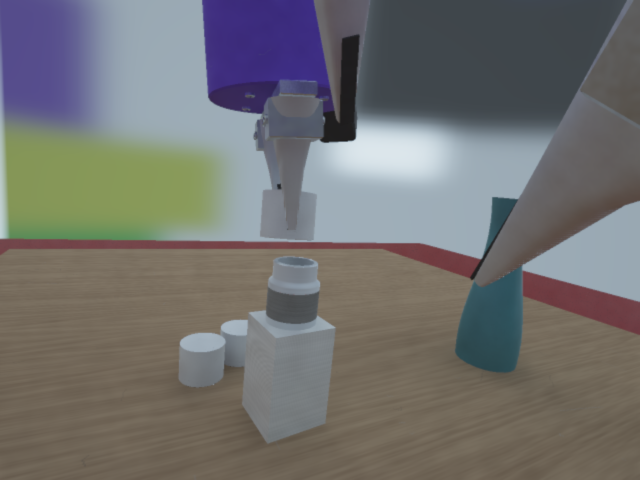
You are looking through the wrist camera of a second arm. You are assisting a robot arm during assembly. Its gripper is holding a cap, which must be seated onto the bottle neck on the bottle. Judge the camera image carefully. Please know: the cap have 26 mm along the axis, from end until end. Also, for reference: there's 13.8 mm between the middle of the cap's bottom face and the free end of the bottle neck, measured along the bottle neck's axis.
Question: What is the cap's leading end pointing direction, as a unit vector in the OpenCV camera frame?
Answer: [-0.07, 1.00, 0.04]
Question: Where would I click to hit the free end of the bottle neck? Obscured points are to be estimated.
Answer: (296, 261)
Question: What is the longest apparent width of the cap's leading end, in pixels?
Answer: 54 px
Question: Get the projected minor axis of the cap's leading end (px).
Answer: 2 px
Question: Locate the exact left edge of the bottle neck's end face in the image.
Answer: (274, 259)
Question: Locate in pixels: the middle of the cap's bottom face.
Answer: (287, 238)
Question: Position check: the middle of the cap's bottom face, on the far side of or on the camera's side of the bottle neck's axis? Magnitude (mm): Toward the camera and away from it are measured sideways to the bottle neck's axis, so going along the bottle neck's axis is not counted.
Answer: Hard to tell from this view: somewhere between 11.0 mm to the camera's side and 1.0 mm to the far side. A closer look or another angle would help.
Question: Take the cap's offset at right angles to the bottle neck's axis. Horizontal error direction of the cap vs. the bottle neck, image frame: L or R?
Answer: L
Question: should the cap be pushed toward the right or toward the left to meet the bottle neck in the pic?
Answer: toward the right
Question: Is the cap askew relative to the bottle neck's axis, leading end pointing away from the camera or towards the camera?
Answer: Towards
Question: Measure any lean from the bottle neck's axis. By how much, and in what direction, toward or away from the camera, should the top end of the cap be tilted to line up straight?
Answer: 7° toward the camera
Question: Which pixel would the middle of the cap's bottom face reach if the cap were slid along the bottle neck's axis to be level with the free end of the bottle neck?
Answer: (285, 261)
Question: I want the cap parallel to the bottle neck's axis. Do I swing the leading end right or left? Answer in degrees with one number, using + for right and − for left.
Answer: -1
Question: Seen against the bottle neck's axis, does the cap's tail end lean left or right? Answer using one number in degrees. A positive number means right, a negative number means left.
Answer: -1
